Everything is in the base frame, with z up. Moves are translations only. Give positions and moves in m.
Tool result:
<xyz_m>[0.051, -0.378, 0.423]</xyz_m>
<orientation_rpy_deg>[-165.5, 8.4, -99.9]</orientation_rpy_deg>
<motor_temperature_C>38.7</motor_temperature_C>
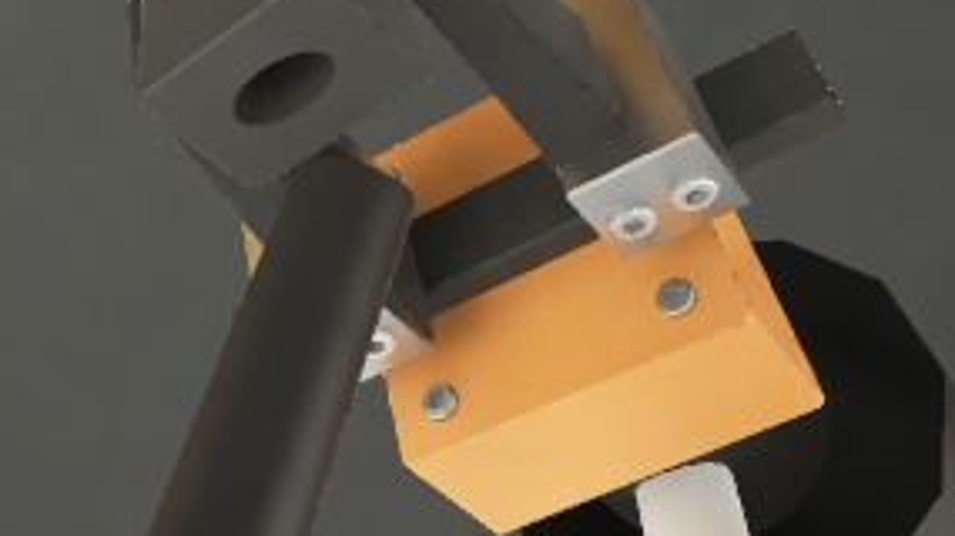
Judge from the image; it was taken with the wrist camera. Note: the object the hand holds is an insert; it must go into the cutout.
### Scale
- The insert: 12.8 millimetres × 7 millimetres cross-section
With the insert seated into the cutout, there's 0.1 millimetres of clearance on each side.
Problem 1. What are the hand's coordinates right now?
[0.051, -0.378, 0.423]
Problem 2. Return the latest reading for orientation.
[-165.5, 8.4, -99.9]
